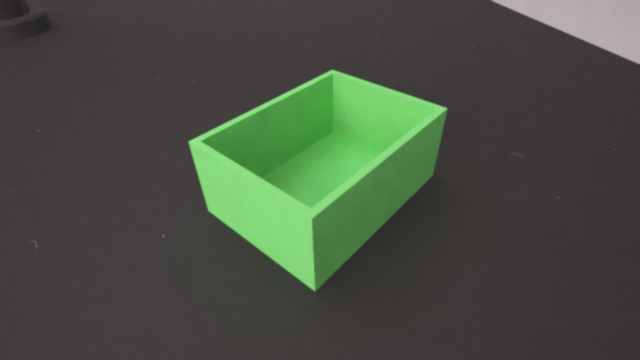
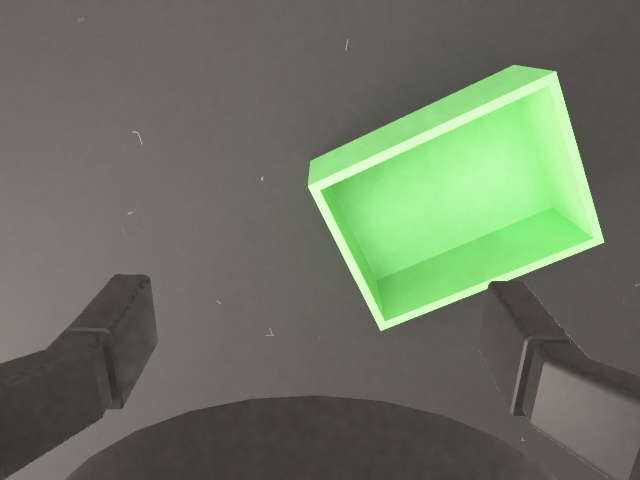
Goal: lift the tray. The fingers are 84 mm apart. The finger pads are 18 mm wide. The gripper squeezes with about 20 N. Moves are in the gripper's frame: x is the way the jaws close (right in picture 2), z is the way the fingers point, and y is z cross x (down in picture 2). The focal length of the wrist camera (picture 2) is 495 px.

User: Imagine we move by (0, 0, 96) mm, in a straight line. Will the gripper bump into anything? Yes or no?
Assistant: No
